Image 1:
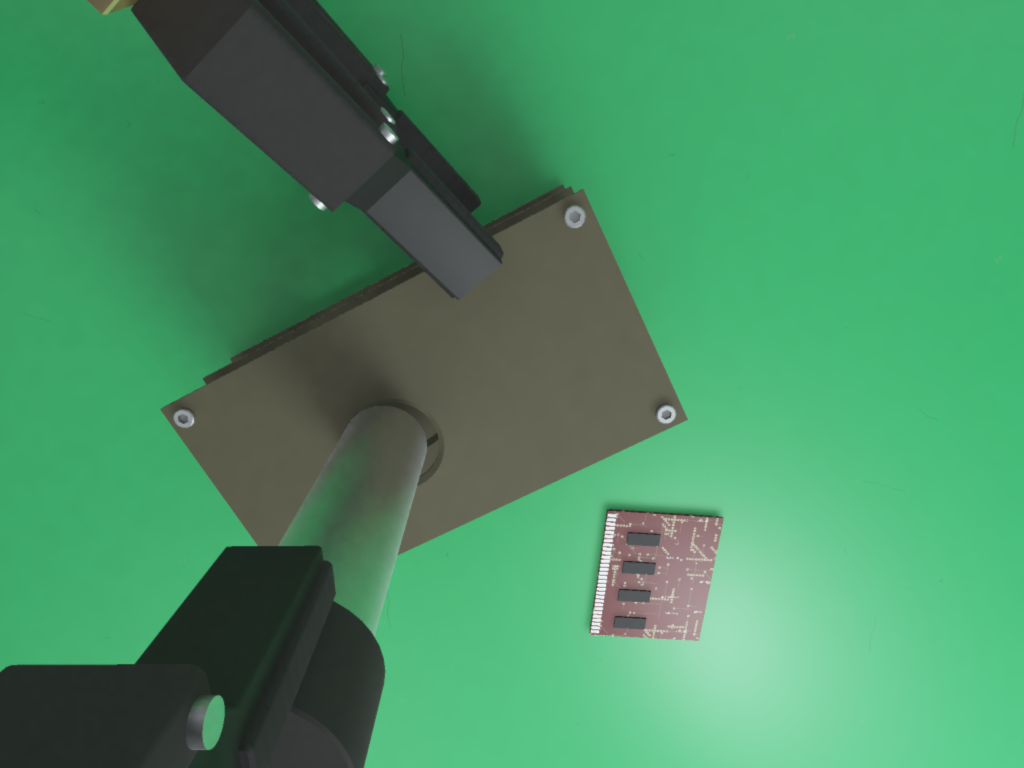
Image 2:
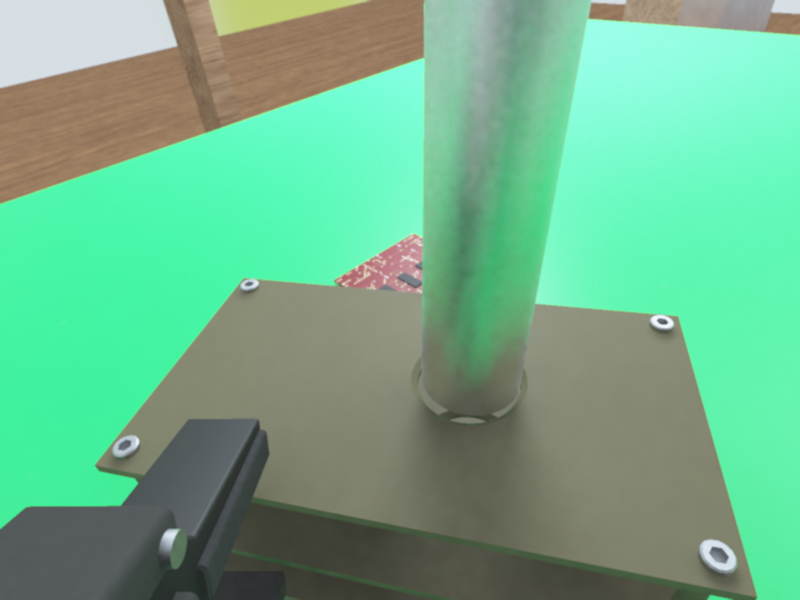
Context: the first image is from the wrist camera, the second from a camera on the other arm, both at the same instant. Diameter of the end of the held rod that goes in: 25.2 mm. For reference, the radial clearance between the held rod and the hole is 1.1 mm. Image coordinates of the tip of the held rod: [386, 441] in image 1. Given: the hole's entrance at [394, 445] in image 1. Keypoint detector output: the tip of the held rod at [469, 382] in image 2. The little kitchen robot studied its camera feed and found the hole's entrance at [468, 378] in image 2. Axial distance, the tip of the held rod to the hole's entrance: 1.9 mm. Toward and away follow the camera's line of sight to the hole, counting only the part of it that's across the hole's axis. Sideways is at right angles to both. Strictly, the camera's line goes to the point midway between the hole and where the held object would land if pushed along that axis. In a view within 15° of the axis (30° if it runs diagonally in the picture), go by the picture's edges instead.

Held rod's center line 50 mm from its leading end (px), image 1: [348, 531]
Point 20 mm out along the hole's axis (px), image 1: [384, 473]
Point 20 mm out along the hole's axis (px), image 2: [469, 322]
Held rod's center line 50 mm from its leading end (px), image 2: [486, 208]
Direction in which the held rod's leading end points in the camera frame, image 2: [0.02, 0.79, 0.61]
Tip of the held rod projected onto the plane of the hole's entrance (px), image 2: [469, 387]
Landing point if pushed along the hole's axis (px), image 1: [387, 438]

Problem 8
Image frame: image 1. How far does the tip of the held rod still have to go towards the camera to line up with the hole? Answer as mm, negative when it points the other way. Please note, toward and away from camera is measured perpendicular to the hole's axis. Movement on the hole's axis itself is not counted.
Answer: -1.4

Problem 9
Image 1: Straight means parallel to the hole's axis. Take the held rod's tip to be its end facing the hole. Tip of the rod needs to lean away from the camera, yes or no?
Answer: Yes

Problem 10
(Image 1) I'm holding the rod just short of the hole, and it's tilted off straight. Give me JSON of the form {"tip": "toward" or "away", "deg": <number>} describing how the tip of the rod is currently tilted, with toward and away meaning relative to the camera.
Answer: {"tip": "toward", "deg": 3}

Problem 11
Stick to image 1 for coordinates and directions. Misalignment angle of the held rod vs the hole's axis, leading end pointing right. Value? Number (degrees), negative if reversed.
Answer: +1

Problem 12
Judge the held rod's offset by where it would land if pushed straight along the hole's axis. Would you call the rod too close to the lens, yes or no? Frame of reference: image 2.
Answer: Yes

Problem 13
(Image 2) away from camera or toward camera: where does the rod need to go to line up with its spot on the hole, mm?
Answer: away from camera, 3.0 mm
